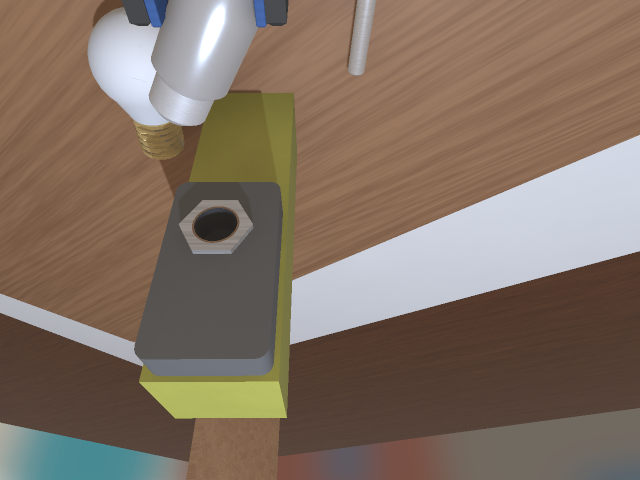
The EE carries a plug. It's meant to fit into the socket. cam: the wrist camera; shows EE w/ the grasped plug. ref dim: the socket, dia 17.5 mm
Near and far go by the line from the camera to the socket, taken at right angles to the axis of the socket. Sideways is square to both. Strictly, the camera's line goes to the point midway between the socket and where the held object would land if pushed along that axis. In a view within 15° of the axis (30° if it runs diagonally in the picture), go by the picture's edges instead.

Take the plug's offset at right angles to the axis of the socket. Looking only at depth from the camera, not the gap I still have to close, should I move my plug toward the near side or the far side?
Toward the far side.
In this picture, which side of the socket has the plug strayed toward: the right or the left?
It has strayed toward the left.
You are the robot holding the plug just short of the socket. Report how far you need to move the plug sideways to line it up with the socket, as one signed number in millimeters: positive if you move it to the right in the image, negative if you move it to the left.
+2 mm
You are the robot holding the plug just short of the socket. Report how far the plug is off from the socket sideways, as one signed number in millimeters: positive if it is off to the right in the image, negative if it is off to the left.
-2 mm
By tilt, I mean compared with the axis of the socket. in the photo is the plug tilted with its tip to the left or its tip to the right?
left
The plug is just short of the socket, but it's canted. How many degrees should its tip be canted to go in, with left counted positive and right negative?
-31°
